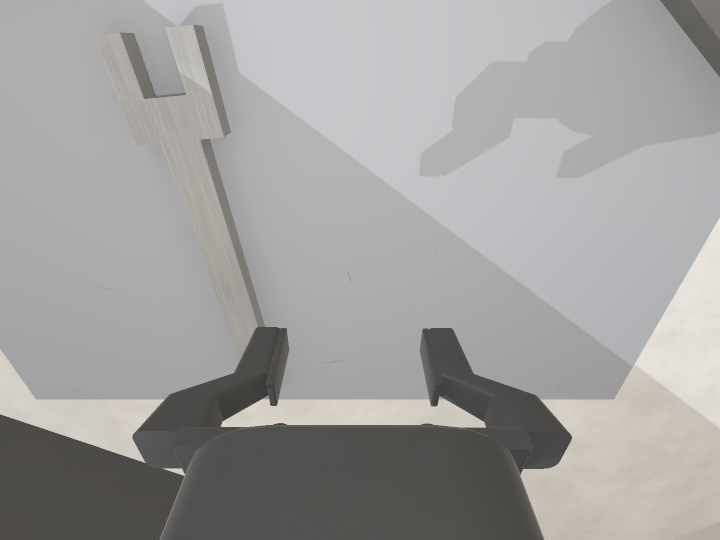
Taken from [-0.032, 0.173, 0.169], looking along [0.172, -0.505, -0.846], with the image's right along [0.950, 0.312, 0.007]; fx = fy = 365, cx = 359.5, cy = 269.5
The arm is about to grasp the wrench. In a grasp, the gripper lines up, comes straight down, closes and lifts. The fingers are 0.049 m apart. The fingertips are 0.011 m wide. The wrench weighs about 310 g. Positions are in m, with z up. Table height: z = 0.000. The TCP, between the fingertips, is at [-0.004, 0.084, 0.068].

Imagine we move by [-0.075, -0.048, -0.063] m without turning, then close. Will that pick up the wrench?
No

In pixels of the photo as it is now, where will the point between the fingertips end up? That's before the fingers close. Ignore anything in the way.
[197, 290]

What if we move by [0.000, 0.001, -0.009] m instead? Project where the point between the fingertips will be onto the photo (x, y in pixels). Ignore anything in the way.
[355, 321]
